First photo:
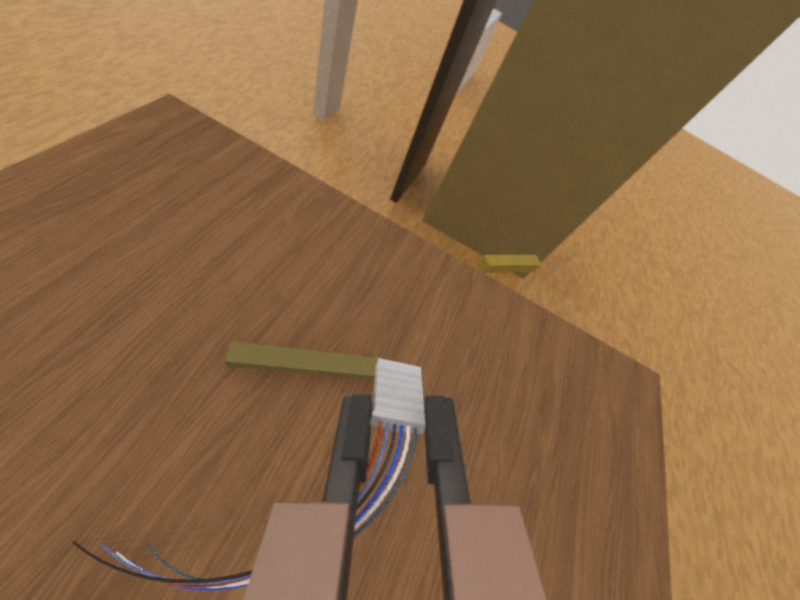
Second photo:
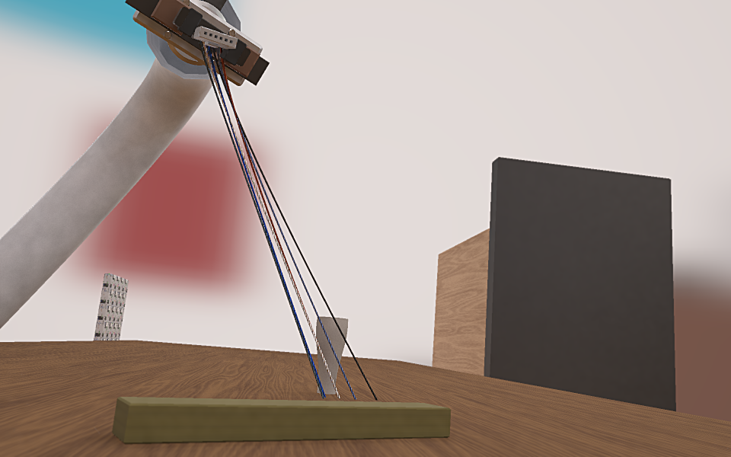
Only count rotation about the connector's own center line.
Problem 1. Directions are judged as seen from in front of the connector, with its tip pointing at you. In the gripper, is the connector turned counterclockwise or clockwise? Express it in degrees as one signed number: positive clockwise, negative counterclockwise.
-15

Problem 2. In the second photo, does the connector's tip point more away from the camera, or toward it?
toward

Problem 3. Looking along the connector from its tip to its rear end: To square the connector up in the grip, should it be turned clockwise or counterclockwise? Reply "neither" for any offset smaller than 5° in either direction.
clockwise

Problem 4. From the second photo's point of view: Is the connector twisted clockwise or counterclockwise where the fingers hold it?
counterclockwise
